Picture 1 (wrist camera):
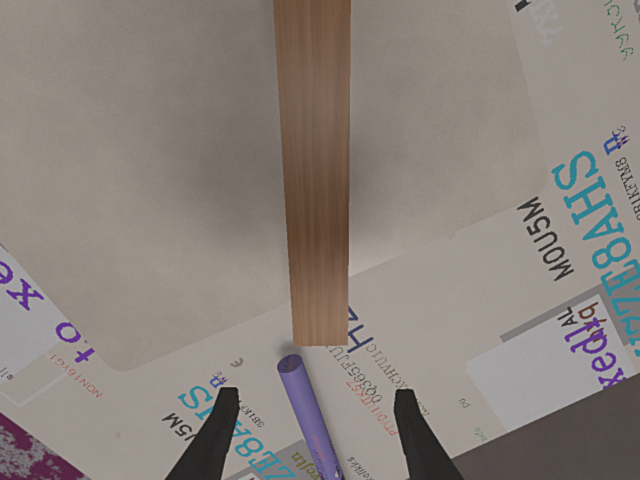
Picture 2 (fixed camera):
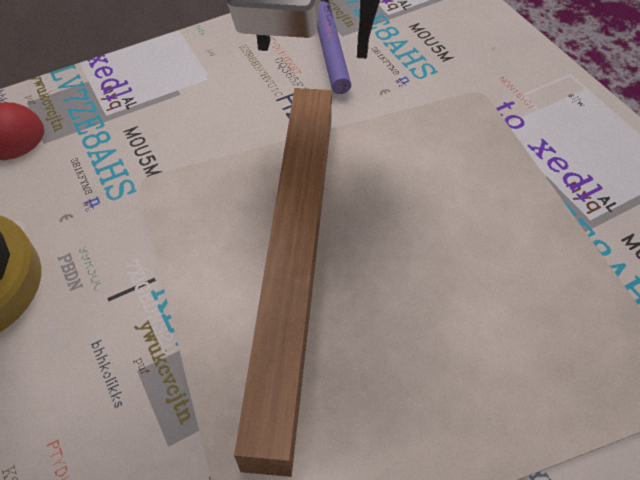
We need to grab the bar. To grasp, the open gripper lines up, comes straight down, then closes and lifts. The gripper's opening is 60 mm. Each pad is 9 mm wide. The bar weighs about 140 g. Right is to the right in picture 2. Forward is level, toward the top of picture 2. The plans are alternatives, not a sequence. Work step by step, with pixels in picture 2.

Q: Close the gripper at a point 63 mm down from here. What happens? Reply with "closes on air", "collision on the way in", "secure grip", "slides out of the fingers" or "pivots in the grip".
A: Open fingertips: [275, 113] and [353, 120]
Their height above the table: 10 mm
Way in: clear.
The fingers overlap it by 21 mm from their tips.
Width at the pads: 27 mm
Once gripped, the pads press on it head-on.
Weight: about 140 g
Center of mass: [293, 251], 127 mm horizontally from the middle of where it's gripped
The pads can hold that.
Answer: secure grip

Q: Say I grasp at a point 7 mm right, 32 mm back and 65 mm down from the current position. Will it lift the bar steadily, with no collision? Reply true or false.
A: Open fingertips: [282, 146] and [364, 154]
Their height above the table: 8 mm
Way in: clear.
The fingers overlap it by 23 mm from their tips.
Width at the pads: 27 mm
Once gripped, the pads press on it head-on.
Weight: about 140 g
Center of mass: [293, 251], 96 mm horizontally from the middle of where it's gripped
The pads can hold that.
Answer: true

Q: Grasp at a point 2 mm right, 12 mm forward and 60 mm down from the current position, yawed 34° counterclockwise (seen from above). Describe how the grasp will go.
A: Open fingertips: [280, 115] and [351, 89]
Their height above the table: 13 mm
Way in: clear.
The fingers overlap it by 17 mm from their tips.
They meet a corner or a slope.
That's too steep for friction to hold.
Answer: It slips out as the fingers close.

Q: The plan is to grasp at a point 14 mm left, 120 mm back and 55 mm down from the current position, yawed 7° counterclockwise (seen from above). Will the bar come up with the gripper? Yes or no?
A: Open fingertips: [245, 240] and [338, 241]
Their height above the table: 18 mm
Way in: clear.
The fingers overlap it by 12 mm from their tips.
Width at the pads: 28 mm
Once gripped, the pads press on it about 5° from head-on.
Weight: about 140 g
Center of mass: [293, 251], 6 mm horizontally from the middle of where it's gripped
The pads can hold that.
Answer: Yes

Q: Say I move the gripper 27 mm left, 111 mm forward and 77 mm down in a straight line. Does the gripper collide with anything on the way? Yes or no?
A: Path of the gripper's tip: [313, 49] to [284, 38]
Height above the table: 73 mm to -4 mm
After 103 mm, a finger hits the marker at [331, 39].
Answer: Yes
